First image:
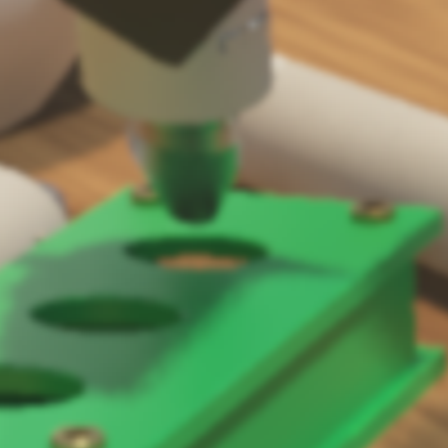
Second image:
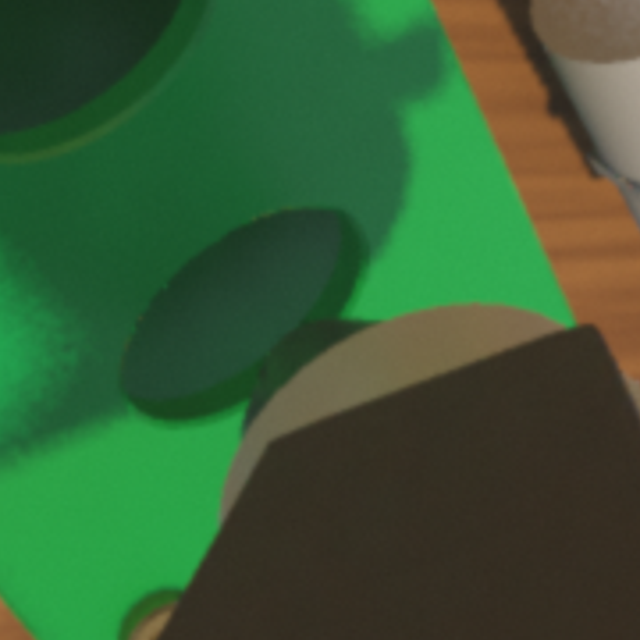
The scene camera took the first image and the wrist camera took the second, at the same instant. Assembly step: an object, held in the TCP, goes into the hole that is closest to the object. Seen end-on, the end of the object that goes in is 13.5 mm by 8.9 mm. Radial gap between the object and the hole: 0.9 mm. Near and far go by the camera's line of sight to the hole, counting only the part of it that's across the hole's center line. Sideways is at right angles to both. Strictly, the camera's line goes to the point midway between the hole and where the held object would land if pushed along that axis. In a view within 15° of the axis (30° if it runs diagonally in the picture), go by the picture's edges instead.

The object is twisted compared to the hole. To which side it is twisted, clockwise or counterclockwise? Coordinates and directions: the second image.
Clockwise
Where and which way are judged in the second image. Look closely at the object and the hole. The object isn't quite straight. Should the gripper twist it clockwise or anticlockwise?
anticlockwise
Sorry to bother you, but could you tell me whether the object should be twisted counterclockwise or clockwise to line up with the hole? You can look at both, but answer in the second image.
Counterclockwise
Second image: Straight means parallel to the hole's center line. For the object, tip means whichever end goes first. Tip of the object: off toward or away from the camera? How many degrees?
Away, 14°
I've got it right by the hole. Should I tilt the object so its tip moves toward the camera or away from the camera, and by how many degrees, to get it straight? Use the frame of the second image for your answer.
Tip toward the camera, 14°
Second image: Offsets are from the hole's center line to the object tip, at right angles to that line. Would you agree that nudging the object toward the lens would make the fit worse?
No
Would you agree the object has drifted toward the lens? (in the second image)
No
